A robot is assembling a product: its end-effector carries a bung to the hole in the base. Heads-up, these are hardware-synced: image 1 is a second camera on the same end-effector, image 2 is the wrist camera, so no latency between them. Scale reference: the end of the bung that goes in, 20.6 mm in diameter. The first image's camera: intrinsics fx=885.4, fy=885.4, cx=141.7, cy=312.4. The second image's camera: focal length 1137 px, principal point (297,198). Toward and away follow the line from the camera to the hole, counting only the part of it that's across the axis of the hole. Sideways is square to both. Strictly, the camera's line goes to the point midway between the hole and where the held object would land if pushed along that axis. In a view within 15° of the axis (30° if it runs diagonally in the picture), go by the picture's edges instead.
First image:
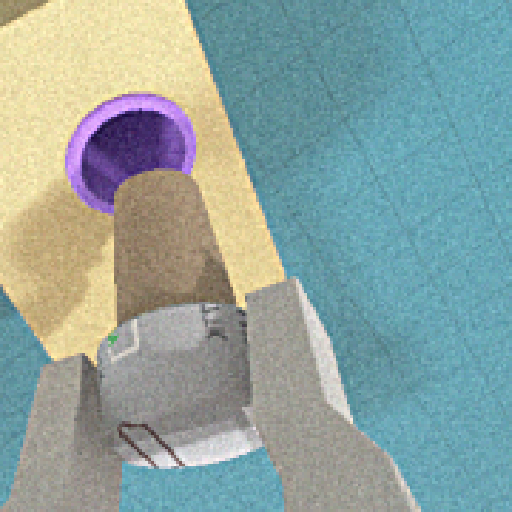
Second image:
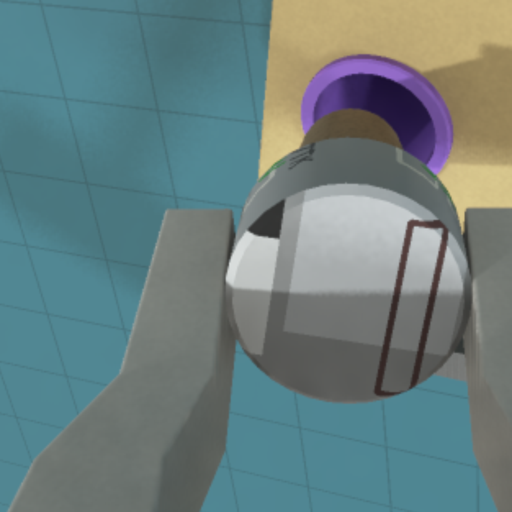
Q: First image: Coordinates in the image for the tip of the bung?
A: (156,196)
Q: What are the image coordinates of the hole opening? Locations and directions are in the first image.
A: (133,159)
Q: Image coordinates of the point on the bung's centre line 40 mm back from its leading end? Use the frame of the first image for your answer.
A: (190,398)
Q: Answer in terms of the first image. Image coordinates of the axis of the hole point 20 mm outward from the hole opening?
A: (166,215)
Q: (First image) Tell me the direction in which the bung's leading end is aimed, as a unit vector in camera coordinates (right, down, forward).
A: [-0.13, -0.87, 0.47]
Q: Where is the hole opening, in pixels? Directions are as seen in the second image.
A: (373,129)
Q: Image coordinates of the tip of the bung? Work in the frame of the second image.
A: (350,157)
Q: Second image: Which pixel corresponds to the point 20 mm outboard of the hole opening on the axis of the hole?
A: (332,201)
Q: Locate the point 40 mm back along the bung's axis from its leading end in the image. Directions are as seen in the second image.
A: (348,275)
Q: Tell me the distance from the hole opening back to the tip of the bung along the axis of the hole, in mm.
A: 11 mm
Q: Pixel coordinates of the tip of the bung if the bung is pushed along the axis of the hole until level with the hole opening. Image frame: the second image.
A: (372,119)
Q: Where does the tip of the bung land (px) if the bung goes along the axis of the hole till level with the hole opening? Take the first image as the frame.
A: (139,166)
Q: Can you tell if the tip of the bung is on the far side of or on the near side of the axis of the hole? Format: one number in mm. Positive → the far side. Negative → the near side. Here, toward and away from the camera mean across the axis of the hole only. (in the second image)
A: -2
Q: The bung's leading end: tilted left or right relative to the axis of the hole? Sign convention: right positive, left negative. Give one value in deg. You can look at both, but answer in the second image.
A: -10
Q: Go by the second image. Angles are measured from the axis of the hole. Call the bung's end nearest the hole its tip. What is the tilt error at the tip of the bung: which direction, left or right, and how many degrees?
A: Left, 10°
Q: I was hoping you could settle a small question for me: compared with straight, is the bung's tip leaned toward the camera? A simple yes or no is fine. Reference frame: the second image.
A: No
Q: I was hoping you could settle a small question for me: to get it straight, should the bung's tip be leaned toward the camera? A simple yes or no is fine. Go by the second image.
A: Yes
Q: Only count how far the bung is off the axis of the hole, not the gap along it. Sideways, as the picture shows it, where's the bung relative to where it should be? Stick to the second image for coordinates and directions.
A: Too far left
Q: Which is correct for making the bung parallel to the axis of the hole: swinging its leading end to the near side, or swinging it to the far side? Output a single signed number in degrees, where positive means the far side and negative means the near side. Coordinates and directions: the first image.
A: 17
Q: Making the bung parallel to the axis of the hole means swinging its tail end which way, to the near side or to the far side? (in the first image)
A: Near side
